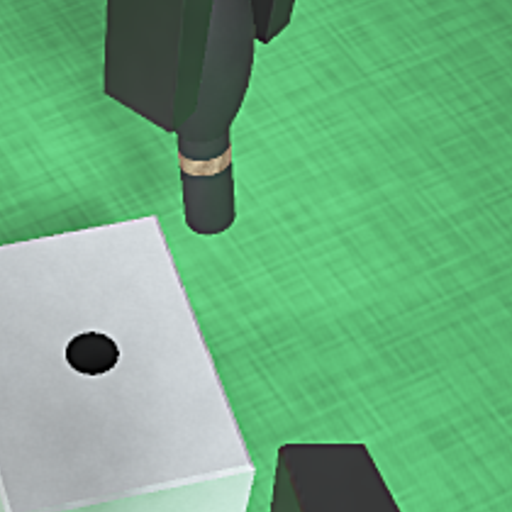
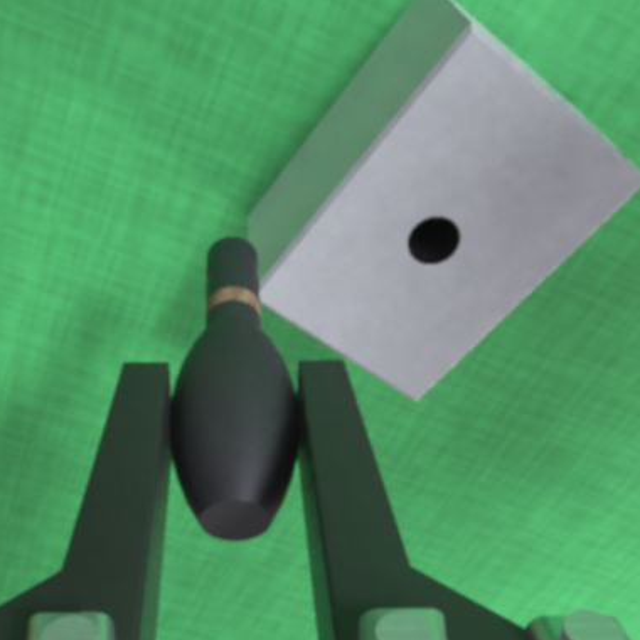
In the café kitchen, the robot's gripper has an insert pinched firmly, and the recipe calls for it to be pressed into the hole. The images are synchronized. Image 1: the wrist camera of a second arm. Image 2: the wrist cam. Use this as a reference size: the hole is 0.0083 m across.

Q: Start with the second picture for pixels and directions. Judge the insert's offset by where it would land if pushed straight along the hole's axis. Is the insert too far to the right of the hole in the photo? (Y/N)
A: N
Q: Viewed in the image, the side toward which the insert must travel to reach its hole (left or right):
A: Right
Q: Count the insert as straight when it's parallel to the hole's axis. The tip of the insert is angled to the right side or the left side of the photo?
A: It is angled to the right side.
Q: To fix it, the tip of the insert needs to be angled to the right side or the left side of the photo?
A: It needs to be angled to the left side.
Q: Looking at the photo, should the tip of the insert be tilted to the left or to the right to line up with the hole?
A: To the left.
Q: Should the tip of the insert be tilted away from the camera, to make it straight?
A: Yes
